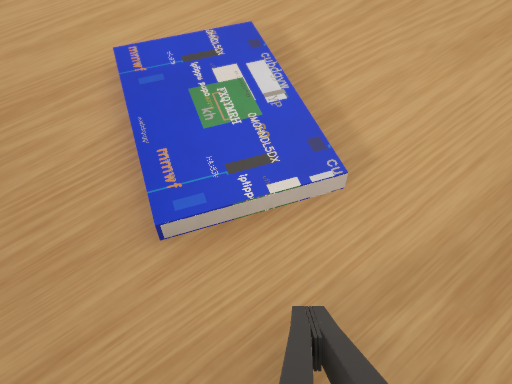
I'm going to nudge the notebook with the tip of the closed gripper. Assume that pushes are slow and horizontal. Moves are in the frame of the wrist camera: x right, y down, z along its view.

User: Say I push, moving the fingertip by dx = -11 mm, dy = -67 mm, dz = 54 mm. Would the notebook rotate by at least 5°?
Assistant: Yes

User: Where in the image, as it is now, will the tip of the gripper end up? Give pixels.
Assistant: [273, 151]

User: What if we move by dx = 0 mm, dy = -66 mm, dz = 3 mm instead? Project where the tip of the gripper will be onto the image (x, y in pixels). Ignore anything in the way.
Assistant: [307, 141]
